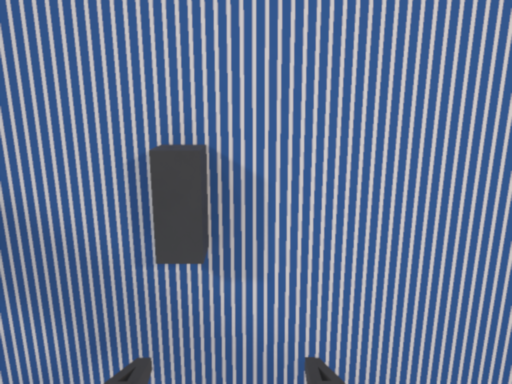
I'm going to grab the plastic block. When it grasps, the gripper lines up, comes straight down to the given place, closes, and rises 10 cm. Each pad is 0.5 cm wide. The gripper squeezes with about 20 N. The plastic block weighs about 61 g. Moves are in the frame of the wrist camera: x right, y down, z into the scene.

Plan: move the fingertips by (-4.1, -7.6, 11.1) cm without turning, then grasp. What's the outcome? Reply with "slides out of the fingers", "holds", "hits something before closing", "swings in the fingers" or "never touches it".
holds

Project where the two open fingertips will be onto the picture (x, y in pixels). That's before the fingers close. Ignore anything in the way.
(134, 162) and (215, 162)
